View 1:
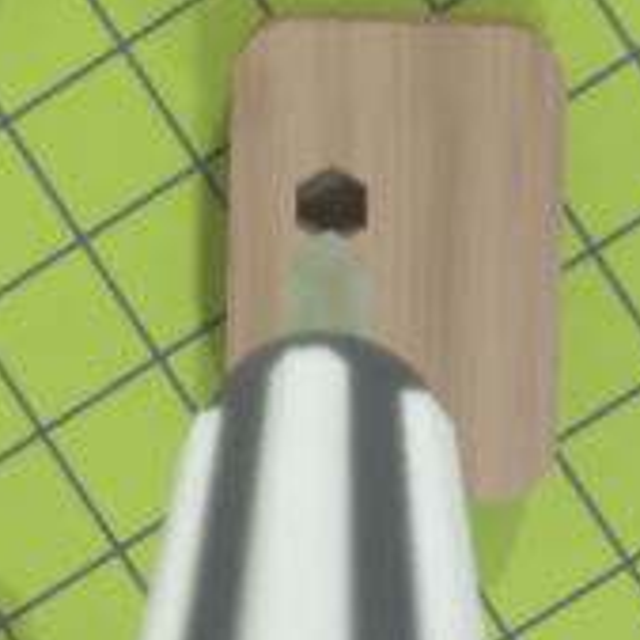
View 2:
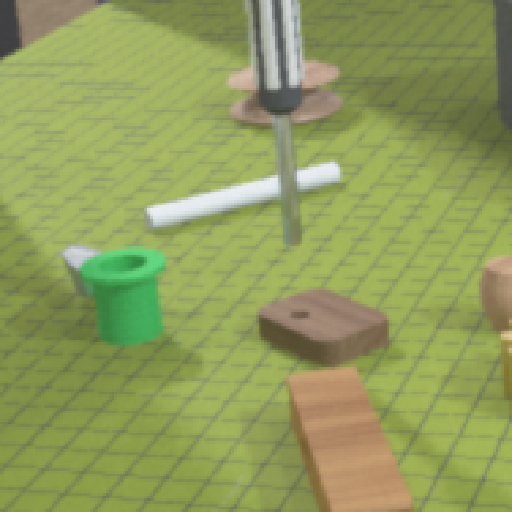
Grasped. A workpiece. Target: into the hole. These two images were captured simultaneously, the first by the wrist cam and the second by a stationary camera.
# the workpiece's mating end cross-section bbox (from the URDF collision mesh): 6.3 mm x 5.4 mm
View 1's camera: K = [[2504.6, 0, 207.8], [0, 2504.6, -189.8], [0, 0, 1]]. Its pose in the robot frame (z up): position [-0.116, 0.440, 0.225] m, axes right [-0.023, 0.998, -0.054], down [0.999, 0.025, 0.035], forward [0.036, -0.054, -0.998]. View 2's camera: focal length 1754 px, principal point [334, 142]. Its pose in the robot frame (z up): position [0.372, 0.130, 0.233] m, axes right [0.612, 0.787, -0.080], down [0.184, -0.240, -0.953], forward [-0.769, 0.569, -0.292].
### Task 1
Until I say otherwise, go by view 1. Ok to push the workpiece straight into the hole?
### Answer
Yes. It's lined up and straight, so guide it straight in.
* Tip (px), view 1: [329, 269]
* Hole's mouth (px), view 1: [331, 206]
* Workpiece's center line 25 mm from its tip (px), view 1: [326, 352]
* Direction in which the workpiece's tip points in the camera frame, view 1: [0.05, -0.04, 1.00]
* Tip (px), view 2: [293, 243]
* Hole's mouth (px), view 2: [300, 315]
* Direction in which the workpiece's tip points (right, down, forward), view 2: [0.08, 0.95, 0.30]
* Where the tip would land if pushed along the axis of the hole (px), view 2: [300, 315]
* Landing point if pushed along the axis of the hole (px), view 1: [330, 206]

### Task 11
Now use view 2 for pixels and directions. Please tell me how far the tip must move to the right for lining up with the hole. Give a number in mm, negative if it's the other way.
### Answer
0

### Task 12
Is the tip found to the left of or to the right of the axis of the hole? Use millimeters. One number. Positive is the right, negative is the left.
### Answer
0
